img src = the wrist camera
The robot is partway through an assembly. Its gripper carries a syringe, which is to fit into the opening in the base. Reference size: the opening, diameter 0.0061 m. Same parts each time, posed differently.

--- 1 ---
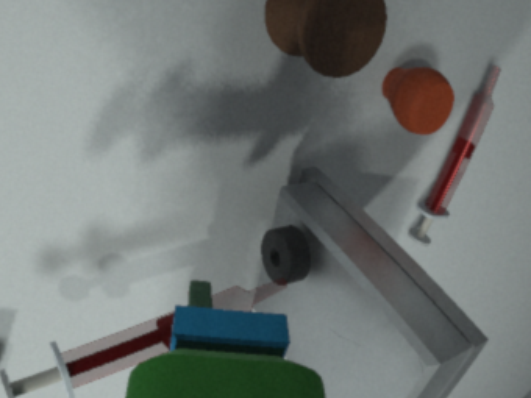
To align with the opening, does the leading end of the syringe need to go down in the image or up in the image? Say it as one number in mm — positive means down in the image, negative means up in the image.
-8.3
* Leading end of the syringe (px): (283, 283)
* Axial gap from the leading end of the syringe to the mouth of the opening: 0.4 mm

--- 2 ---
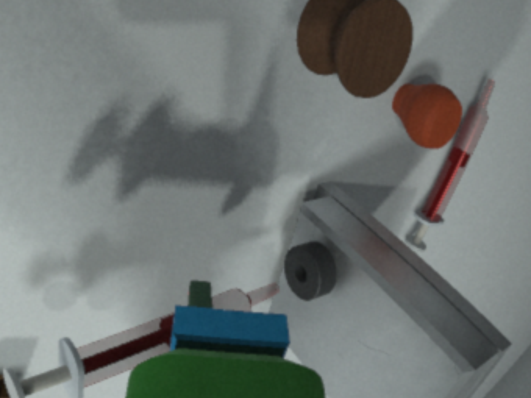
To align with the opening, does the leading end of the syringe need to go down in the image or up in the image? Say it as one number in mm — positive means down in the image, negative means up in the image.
-1.7
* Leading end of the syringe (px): (275, 287)
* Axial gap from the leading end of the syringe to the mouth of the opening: 7.6 mm

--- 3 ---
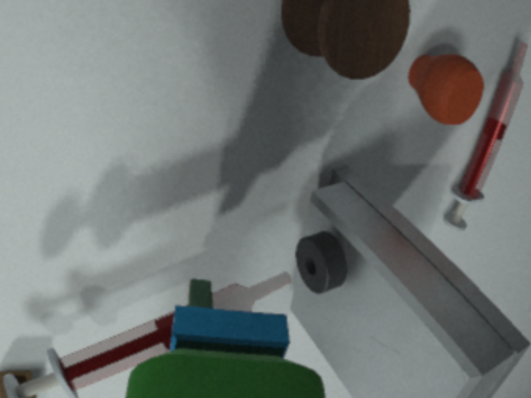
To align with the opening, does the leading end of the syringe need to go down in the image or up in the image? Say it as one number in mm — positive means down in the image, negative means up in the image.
-0.9
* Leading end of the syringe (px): (288, 277)
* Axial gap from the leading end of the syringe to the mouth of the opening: 8.7 mm

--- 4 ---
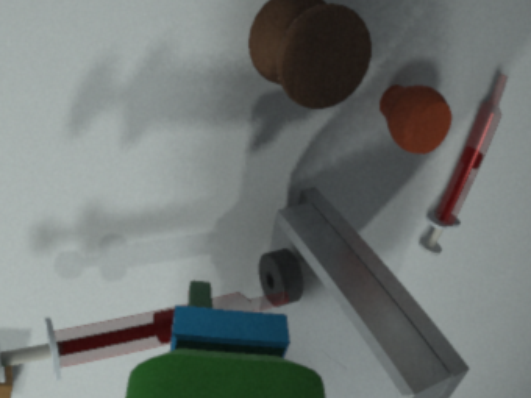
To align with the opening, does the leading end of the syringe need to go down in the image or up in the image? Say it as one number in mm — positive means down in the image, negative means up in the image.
-6.5
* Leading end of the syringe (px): (286, 297)
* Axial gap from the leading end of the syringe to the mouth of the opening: 0.3 mm

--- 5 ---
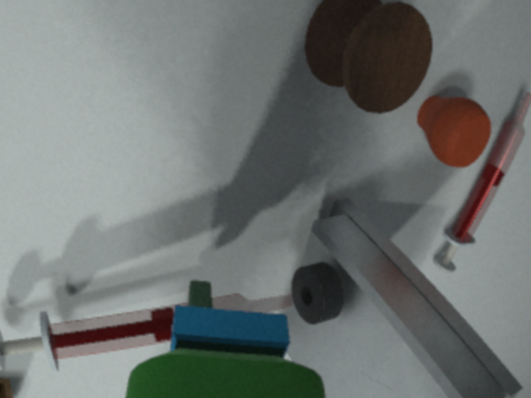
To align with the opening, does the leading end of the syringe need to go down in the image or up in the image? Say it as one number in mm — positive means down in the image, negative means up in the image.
0.1
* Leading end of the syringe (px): (290, 300)
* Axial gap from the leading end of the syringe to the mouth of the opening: 5.8 mm

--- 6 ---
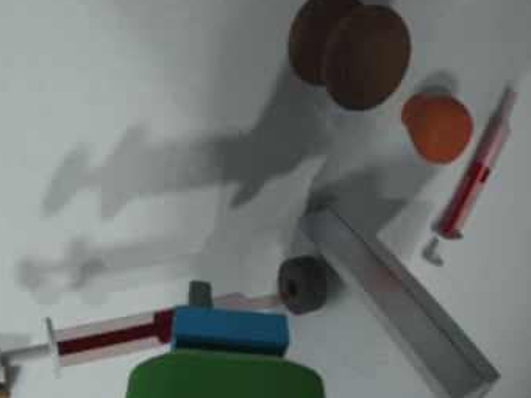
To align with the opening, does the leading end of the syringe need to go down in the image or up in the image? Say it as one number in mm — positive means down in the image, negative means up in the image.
-2.4
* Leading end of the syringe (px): (286, 297)
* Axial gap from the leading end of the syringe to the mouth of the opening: 3.9 mm

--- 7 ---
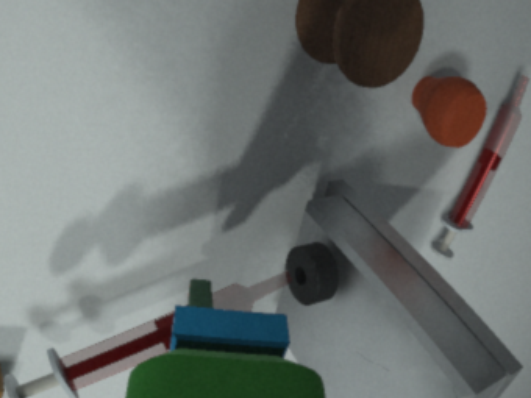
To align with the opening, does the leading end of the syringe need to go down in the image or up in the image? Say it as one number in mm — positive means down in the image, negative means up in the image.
0.8
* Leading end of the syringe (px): (288, 276)
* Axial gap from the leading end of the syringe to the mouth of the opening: 3.5 mm

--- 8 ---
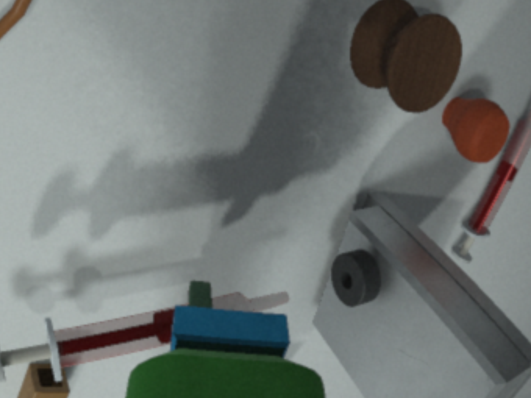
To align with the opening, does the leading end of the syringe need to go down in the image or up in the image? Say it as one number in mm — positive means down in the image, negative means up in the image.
0.0
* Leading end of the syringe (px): (286, 297)
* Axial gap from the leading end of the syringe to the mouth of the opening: 24.1 mm
